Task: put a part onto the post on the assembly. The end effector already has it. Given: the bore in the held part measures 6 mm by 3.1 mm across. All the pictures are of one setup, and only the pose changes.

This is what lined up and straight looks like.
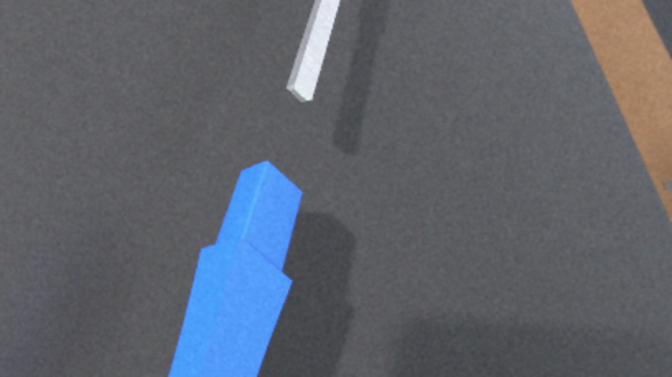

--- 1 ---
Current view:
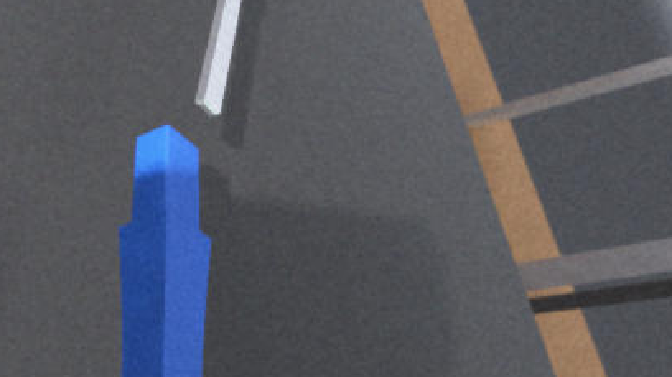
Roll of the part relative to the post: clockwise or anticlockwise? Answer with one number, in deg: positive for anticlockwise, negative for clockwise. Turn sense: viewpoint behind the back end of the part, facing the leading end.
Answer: -3.3
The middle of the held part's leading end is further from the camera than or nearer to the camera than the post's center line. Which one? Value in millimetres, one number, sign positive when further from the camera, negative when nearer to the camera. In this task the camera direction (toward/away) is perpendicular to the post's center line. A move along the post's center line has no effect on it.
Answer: -7
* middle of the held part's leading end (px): (167, 142)
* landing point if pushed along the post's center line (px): (182, 85)
